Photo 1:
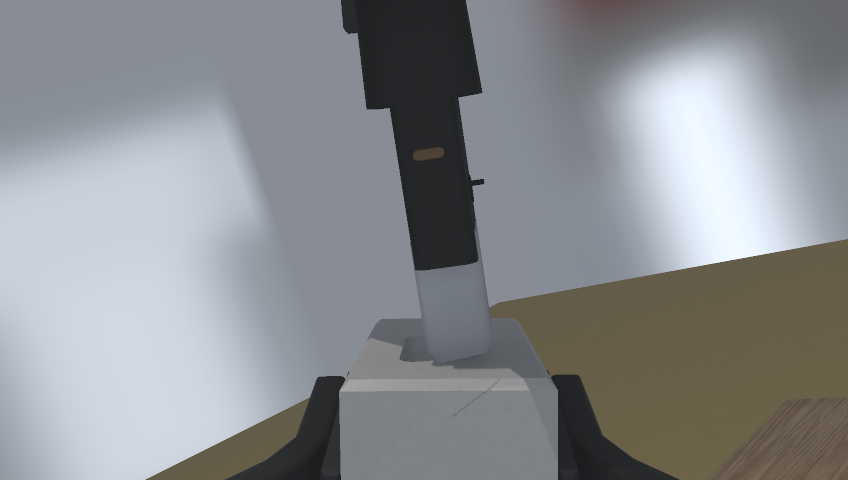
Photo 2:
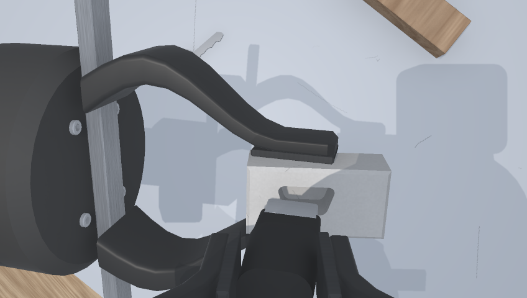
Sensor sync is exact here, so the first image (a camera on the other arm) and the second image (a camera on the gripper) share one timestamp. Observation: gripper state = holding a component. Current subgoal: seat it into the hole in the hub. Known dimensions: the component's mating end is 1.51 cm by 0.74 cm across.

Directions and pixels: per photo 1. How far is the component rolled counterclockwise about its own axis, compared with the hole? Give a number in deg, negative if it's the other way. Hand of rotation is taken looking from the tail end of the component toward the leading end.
-3
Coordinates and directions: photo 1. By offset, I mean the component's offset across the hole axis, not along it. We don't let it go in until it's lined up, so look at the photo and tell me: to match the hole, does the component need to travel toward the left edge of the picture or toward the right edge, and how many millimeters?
Toward the left edge, 3.0 mm
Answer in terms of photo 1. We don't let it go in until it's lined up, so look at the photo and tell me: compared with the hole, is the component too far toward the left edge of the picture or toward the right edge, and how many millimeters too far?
Toward the right edge, 3.0 mm
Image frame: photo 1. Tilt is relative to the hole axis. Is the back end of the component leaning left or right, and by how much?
Left, 8°
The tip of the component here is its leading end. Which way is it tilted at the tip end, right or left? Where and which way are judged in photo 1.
right
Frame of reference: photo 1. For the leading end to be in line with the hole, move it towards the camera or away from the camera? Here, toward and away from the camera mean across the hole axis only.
Away
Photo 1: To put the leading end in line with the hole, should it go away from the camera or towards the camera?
Away
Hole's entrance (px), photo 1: (438, 347)
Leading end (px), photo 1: (462, 344)
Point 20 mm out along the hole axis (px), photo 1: (436, 189)
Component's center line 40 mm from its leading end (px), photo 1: (412, 9)
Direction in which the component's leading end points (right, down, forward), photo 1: [0.15, 0.98, 0.14]
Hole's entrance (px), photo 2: (305, 201)
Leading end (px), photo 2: (292, 211)
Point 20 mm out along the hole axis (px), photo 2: (309, 233)
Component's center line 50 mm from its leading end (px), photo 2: (275, 287)
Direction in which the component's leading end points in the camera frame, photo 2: [0.13, -0.19, 0.97]
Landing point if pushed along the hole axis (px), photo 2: (292, 209)
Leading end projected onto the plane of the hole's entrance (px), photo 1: (462, 353)
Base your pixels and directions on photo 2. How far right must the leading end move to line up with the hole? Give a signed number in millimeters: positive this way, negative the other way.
4.3
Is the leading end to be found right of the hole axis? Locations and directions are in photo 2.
No
